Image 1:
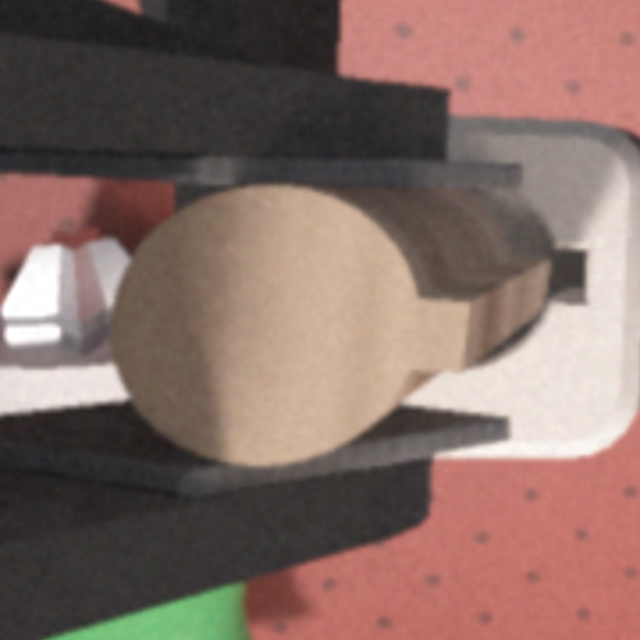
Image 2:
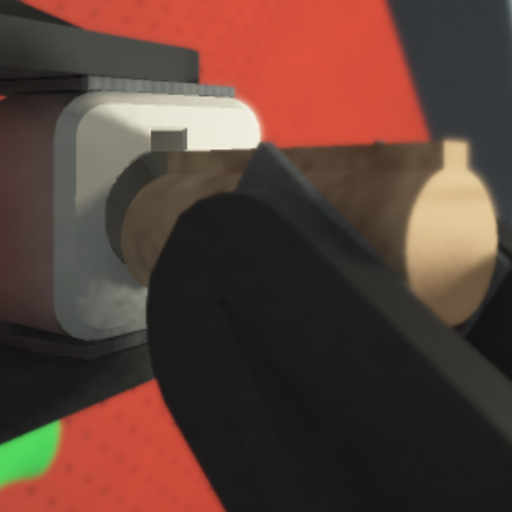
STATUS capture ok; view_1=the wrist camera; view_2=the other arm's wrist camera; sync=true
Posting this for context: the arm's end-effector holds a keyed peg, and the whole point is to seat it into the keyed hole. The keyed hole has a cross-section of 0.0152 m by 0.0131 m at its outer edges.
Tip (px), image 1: (415, 273)
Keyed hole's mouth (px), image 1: (455, 271)
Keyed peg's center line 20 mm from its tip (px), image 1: (346, 297)
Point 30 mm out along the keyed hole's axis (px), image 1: (333, 309)
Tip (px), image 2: (180, 232)
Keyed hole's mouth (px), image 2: (169, 211)
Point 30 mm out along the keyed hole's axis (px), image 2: (387, 229)
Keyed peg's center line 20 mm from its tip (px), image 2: (318, 238)
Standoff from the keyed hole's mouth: 1.8 mm
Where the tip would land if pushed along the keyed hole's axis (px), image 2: (169, 231)
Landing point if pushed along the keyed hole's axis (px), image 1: (421, 272)
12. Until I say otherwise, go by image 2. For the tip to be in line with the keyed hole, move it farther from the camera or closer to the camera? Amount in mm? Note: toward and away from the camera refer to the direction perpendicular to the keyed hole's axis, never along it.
0.5 mm closer
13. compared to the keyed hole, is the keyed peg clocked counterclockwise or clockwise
clockwise
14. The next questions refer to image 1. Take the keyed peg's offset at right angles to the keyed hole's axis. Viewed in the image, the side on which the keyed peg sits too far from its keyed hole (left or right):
Left
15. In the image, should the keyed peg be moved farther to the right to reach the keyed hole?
Yes
